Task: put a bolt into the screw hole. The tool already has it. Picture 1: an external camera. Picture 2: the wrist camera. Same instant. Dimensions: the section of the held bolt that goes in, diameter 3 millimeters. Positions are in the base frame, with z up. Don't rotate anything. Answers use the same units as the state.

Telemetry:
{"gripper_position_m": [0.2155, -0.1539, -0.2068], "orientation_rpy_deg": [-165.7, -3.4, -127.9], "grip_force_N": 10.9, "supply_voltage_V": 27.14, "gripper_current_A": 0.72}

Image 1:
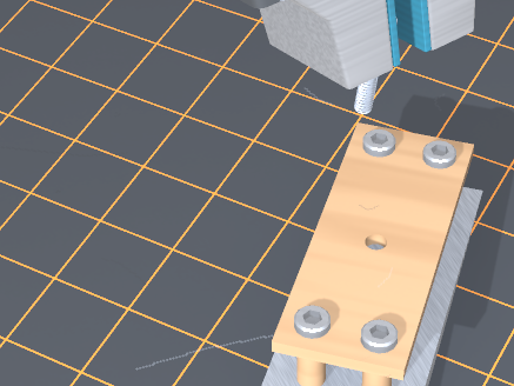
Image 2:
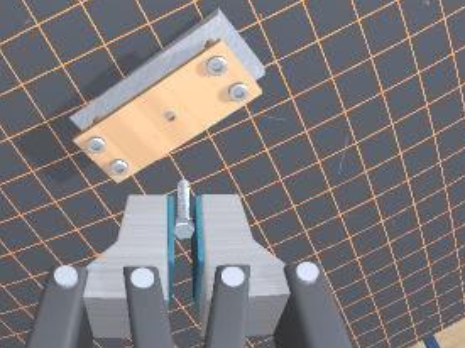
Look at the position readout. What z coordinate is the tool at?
-0.2068 m
